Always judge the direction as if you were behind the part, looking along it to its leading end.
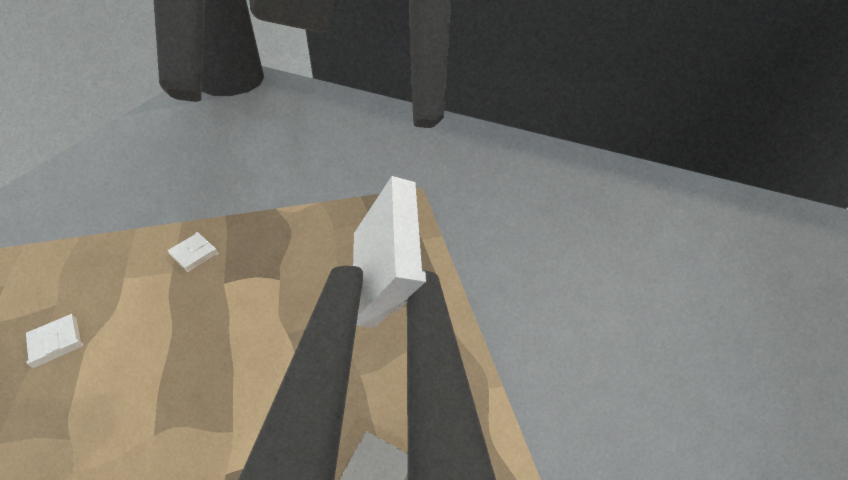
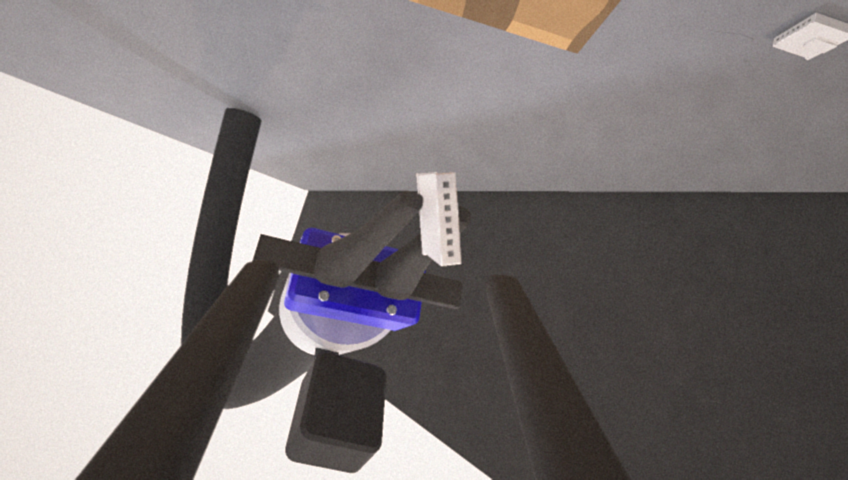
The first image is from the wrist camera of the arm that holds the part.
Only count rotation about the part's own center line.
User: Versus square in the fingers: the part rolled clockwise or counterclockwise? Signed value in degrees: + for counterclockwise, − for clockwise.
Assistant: -21
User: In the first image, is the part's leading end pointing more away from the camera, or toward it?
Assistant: Away
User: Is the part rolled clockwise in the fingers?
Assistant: Yes
